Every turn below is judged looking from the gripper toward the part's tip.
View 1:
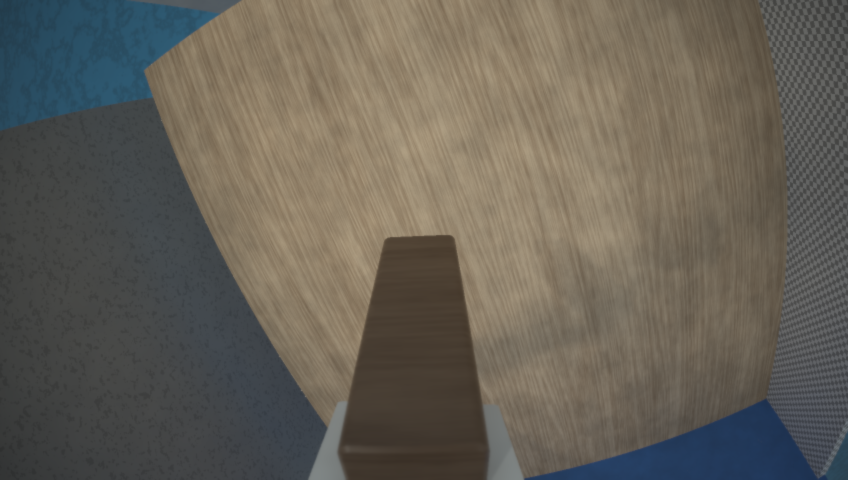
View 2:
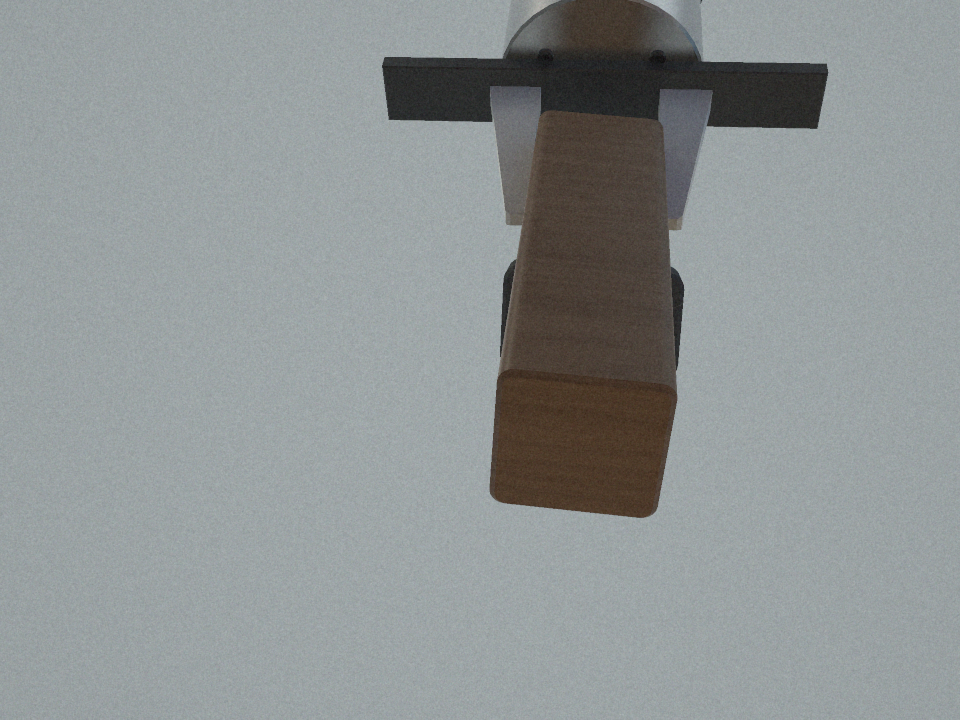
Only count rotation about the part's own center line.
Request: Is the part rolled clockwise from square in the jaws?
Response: no
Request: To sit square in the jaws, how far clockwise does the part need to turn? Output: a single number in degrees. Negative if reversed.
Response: 4
